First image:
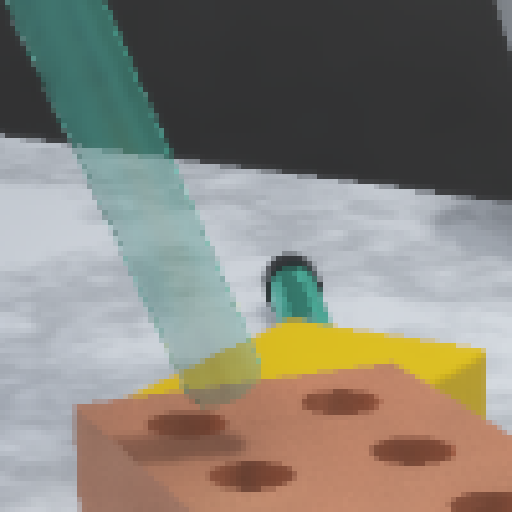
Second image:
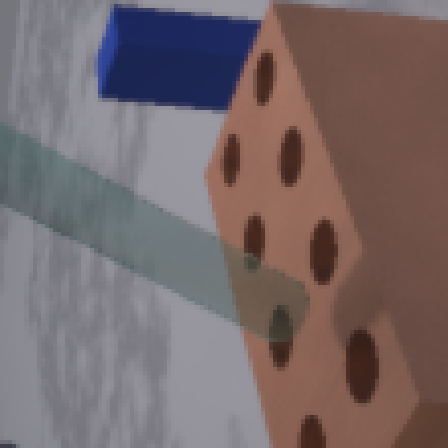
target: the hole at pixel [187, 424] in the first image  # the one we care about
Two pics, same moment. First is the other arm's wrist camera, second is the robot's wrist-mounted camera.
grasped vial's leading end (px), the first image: (226, 384)
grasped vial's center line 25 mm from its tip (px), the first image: (161, 239)
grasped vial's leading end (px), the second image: (288, 312)
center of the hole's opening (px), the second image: (361, 365)
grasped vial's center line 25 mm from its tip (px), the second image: (173, 253)
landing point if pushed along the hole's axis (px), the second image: (339, 317)
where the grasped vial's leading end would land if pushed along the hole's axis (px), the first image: (227, 445)

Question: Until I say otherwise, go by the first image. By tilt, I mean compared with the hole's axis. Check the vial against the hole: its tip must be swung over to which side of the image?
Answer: Left

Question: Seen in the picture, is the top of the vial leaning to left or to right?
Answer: left

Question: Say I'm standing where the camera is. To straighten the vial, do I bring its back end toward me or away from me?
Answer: Away

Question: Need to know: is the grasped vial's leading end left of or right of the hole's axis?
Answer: right

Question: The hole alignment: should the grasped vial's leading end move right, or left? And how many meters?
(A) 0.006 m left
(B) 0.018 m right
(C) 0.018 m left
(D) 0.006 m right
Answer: A

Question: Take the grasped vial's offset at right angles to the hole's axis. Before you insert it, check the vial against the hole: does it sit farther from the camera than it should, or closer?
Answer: Closer

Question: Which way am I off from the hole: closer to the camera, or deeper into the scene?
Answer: Closer to the camera.
